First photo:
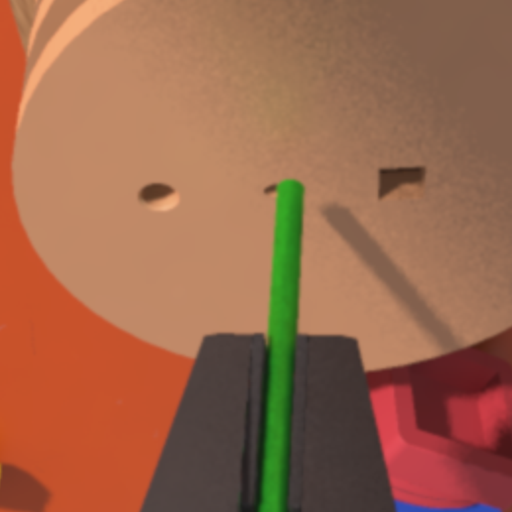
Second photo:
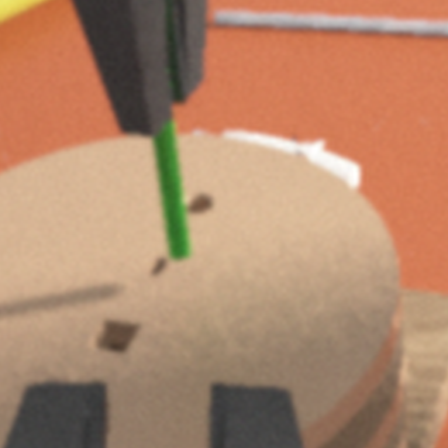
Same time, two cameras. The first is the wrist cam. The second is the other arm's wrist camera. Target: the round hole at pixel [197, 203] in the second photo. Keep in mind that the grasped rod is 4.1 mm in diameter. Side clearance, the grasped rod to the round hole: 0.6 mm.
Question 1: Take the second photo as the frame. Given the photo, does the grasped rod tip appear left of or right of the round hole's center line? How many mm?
4.6 mm left
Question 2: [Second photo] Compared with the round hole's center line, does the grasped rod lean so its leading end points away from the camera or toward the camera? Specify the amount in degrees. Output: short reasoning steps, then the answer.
If it were straight, the grasped rod would be seen about 52° from end-on
It's seen about 56° from end-on
Its tail end leans 56 - 52 = 4° away from the camera, so its leading end points toward the camera
Final answer: 4° toward
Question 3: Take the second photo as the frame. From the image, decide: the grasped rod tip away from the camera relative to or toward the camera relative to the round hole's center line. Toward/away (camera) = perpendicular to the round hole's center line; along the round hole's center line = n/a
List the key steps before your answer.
The second photo: leading end at (180, 254), round hole at (197, 203)
The first photo: leading end at (290, 188), round hole at (158, 197)
Let g be the gap along the axis, d the offset away from the second photo's camera, and s the offset to the right in the second photo
s ≈ -4.6 mm
In the second photo it looks -8.1 mm out along the axis: 0.81 g + 0.59 d + 0.01 s = -8.1
In the first photo it looks 19.1 mm across the axis (right is positive): -0.78 d - 0.62 s = 19.1
Solving: g = 5.2 mm, d = -20.8 mm
Final answer: Toward
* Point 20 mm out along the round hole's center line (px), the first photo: (154, 301)
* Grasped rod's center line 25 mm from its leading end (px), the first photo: (282, 327)
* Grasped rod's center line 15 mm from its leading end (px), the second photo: (169, 180)
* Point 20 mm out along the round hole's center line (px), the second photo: (182, 113)
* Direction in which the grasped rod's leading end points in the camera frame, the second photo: [0.09, 0.78, 0.61]
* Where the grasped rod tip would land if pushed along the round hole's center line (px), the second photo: (184, 277)
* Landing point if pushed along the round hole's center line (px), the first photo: (289, 163)
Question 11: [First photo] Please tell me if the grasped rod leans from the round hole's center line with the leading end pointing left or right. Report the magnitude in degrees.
5° right
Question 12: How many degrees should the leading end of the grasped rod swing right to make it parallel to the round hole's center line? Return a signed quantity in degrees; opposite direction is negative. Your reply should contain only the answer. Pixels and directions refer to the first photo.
-5
